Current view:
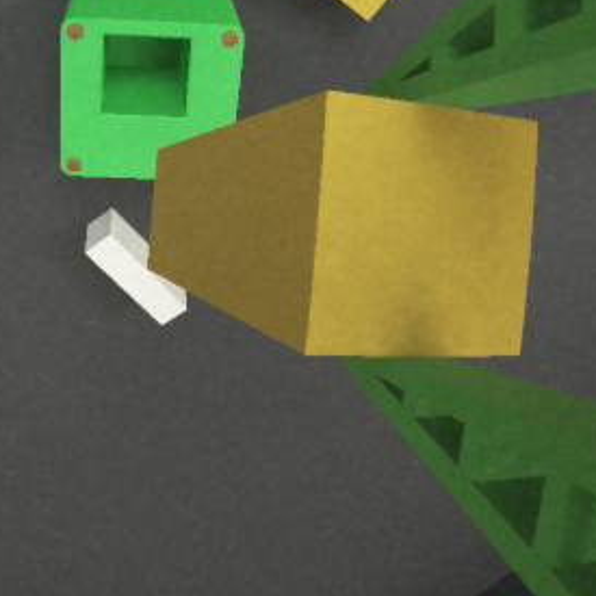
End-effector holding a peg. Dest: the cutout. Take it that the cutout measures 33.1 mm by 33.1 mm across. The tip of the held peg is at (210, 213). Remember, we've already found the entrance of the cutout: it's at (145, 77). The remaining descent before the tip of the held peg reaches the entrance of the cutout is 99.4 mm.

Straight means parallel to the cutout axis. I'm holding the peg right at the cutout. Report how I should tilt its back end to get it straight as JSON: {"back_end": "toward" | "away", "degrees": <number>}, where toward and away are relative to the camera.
{"back_end": "away", "degrees": 30}

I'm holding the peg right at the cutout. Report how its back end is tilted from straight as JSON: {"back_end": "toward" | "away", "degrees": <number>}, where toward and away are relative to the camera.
{"back_end": "toward", "degrees": 30}
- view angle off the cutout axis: 22°

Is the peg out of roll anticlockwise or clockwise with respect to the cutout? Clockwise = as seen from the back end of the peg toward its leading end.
clockwise
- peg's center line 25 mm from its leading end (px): (234, 216)

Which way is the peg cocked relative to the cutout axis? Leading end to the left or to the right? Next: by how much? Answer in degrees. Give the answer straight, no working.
11° left

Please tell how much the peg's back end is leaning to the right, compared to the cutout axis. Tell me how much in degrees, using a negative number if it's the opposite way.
11

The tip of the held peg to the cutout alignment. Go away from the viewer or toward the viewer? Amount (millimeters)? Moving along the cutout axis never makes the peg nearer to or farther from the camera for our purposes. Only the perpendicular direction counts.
2 mm toward

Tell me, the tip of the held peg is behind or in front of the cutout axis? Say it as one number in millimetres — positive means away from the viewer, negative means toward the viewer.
2
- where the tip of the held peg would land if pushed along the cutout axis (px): (190, 79)
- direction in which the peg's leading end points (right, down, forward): [-0.18, 0.03, 0.98]
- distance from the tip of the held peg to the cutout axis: 17 mm
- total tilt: 32°
